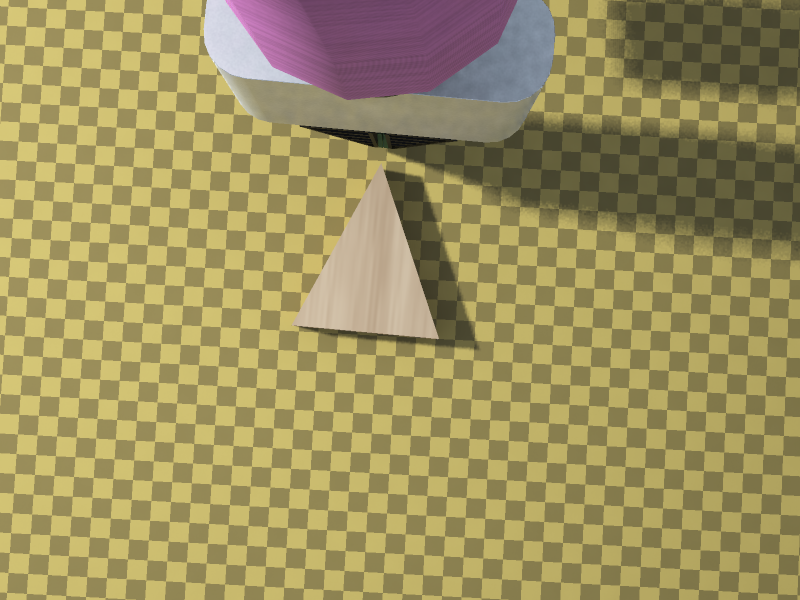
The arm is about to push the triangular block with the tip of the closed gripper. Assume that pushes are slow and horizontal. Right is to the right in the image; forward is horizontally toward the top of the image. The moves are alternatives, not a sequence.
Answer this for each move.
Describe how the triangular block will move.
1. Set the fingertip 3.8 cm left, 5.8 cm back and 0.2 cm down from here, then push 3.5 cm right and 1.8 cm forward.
It slides, and turns clockwise by about 20° (seen from above).
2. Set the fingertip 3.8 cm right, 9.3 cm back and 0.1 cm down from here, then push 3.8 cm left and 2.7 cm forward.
It slides, and turns clockwise by about 25° (seen from above).
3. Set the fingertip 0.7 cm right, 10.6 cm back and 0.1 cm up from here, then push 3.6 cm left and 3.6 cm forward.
It slides, and turns clockwise by about 20° (seen from above).
